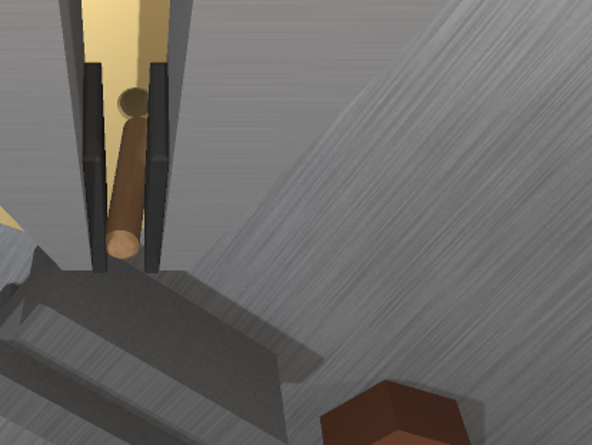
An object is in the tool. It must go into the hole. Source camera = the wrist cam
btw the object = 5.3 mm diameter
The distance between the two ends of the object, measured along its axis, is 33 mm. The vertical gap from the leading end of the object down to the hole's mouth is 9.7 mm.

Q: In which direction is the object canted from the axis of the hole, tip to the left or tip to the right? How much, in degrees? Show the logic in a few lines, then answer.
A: Tip at x=138, y=128
30 mm back along its center line: x=122, y=235
If it were straight, that would be at x=133, y=223
The difference has a component of 10.2 px to the left
At about 6.89 px/mm, that's 10.2 / 6.89 = 1.5 mm
Its tail end leans asin(1.5 / 30) = 3° that way, so its tip points to the right
Answer: 3 deg right

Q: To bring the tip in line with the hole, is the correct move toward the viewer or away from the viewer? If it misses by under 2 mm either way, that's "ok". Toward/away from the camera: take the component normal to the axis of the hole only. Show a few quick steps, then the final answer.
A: Tip at x=138, y=128, hole at x=135, y=104
Gap along the axis ≈ 9.7 mm
Pushed straight in, it lands at x=140, y=102
Its miss has a component of 2.0 px toward the viewer
Scale that way ≈ 5.16 px/mm
Offset = 2.0 / 5.16 = 0.4 mm
Answer: ok

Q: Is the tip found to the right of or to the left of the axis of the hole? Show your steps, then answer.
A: Tip at x=138, y=128, hole at x=135, y=104
Gap along the axis ≈ 9.7 mm
Pushed straight in, it lands at x=140, y=102
Its miss has a component of 4.6 px to the right
Scale that way ≈ 5.66 px/mm
Offset = 4.6 / 5.66 = 0.8 mm
Answer: Right

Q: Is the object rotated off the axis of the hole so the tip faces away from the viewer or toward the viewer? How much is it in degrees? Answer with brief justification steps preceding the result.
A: If it were straight, the object would be seen about 27° from end-on
It's seen about 32° from end-on
Its tail end leans 32 - 27 = 5° away from the viewer, so its tip points toward the viewer
Answer: 5 deg toward
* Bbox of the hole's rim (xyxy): [120, 90, 151, 118]
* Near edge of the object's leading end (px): x=139, y=118
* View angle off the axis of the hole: 26 deg
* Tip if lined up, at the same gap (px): x=134, y=129
